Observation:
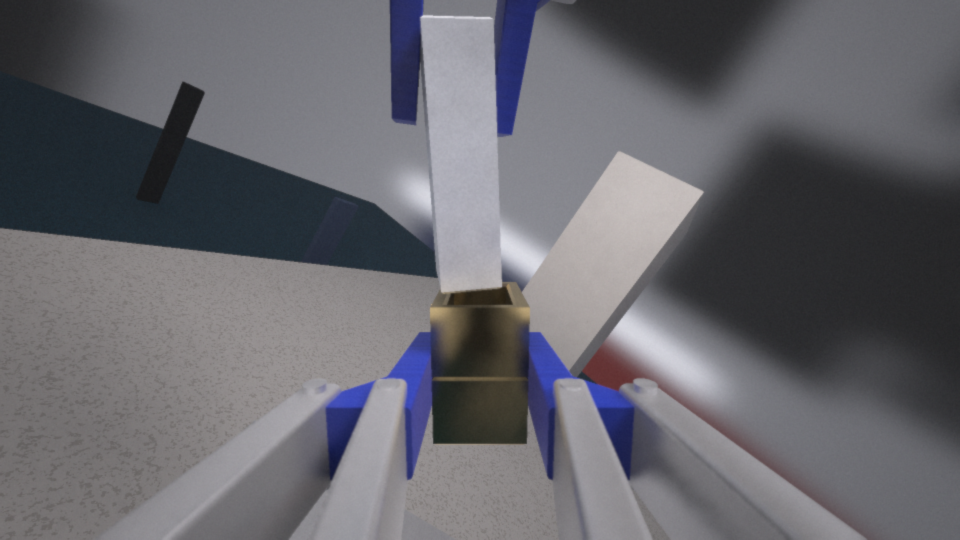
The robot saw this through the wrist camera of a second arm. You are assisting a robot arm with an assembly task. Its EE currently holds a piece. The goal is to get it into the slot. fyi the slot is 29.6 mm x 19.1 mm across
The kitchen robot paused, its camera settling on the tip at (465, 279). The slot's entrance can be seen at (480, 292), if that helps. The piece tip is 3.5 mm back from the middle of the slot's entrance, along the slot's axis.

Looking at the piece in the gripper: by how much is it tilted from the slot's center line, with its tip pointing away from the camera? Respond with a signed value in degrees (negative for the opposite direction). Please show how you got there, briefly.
Tip at (465, 279)
50 mm back along its center line: (456, 118)
If it were straight, that would be at (464, 121)
The difference has a component of 4.2 px nearer to the camera
At about 0.89 px/mm, that's 4.2 / 0.89 = 4.7 mm
Its tail end leans asin(4.7 / 50) = 5° that way, so its tip points further from the camera
So: 5

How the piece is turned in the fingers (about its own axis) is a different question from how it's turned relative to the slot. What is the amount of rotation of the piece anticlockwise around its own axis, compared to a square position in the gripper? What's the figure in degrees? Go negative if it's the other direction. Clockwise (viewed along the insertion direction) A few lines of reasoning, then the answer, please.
Across its tip, its midline runs from (440, 281) to (490, 277)
Square in the fingers, that would run from (440, 281) to (490, 277)
So it's rolled about 0°
So: 0

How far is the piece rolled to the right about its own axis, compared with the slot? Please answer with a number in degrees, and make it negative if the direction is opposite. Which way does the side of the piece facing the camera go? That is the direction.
10

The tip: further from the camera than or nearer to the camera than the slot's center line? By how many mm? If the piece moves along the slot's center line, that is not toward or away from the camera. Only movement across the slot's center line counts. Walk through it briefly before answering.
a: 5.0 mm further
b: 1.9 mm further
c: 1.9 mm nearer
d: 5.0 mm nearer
Tip at (465, 279), slot at (480, 292)
Gap along the axis ≈ 3.5 mm
Pushed straight in, it lands at (465, 289)
Its miss has a component of 3.2 px further from the camera
Scale that way ≈ 0.64 px/mm
Offset = 3.2 / 0.64 = 5.0 mm
So: a

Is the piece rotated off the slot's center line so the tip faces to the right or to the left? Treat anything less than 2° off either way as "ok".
right

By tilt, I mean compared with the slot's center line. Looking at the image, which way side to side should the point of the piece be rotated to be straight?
Left

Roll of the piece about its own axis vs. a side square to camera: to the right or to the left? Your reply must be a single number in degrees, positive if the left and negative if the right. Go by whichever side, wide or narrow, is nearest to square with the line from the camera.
-7

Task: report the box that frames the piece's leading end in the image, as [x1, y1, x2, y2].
[438, 267, 499, 293]

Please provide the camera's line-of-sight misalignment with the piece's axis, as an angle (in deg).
74

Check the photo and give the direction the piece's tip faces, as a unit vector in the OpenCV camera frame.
[0.05, 0.97, 0.24]
